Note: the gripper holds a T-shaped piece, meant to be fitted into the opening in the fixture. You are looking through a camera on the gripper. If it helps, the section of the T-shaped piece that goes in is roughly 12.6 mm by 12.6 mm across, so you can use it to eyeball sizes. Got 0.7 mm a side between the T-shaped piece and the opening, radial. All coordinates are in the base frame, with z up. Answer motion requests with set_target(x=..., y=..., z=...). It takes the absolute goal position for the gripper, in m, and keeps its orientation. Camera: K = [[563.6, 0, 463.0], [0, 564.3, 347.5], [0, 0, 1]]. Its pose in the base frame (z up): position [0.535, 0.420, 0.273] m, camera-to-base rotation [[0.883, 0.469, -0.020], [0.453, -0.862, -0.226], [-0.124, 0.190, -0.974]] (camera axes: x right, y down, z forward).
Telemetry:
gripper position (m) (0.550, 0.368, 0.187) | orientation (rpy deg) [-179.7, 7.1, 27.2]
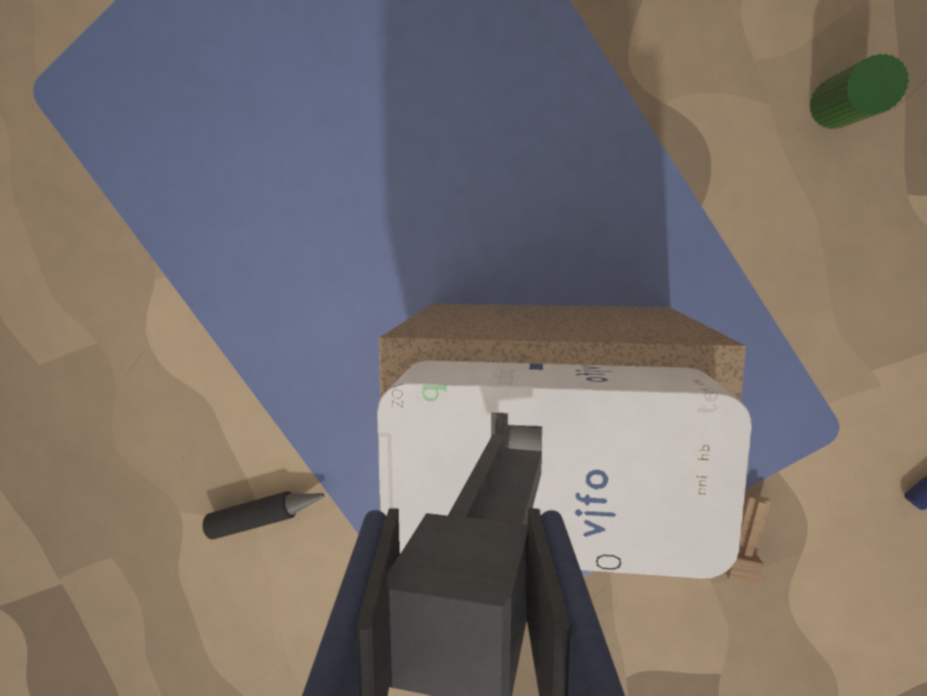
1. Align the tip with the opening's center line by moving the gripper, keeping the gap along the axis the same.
set_target(x=0.549, y=0.369, z=0.187)
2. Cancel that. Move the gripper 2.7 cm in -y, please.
set_target(x=0.550, y=0.341, z=0.187)
